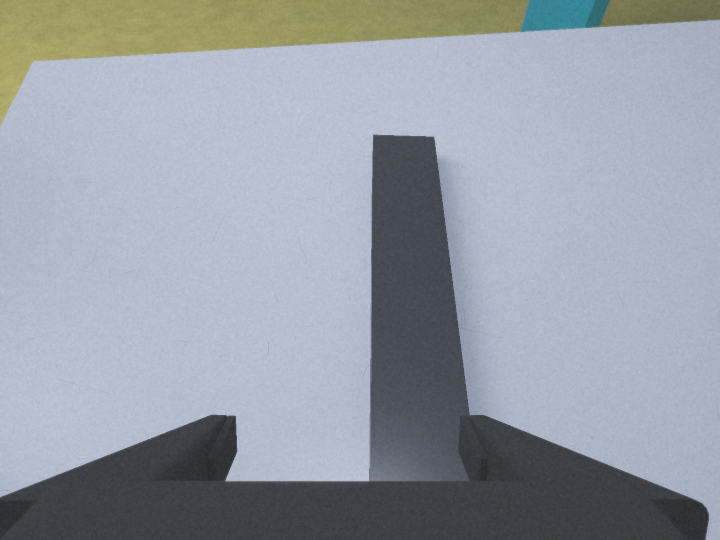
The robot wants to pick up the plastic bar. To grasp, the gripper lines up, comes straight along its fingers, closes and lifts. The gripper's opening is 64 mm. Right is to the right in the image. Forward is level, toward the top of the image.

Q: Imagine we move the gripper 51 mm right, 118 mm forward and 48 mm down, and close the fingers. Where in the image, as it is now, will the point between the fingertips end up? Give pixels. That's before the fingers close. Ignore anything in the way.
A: (449, 244)

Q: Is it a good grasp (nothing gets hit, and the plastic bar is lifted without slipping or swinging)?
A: No.

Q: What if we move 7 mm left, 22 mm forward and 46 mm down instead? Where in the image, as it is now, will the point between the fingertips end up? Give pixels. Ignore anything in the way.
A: (330, 419)

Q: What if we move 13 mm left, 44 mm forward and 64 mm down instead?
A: (321, 388)

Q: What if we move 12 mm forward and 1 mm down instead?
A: (349, 395)

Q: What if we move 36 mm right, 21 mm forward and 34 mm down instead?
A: (446, 411)

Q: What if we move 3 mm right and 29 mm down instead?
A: (356, 464)

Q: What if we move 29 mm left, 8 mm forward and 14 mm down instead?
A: (259, 425)

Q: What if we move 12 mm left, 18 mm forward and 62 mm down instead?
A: (319, 445)
